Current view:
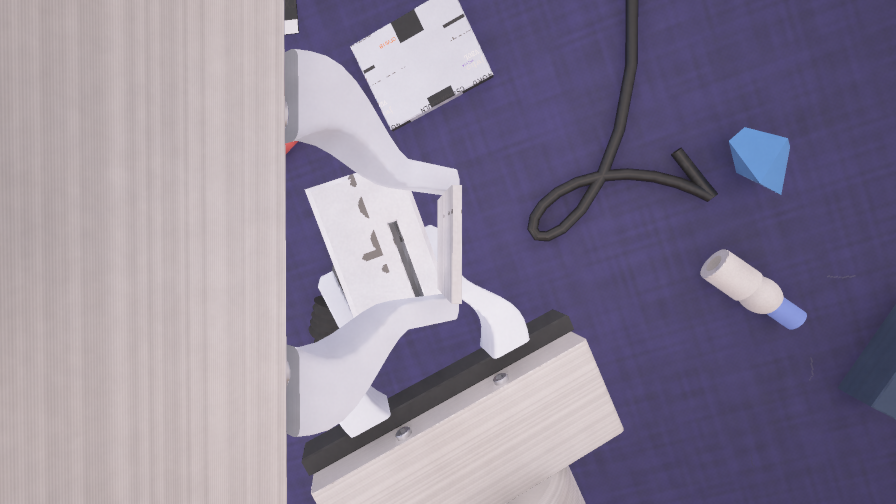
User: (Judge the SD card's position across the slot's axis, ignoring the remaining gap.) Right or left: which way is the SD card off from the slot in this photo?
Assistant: It's off to the right.

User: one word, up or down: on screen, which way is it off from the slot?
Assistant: up

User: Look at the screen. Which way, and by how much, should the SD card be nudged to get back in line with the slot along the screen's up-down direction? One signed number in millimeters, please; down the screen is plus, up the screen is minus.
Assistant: +5 mm

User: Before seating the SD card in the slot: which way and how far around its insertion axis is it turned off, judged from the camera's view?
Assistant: clockwise 20.2°

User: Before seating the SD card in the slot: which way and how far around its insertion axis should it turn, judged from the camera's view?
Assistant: counterclockwise 20.2°

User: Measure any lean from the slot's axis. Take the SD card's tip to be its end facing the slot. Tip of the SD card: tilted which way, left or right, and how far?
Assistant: 4.7° to the right
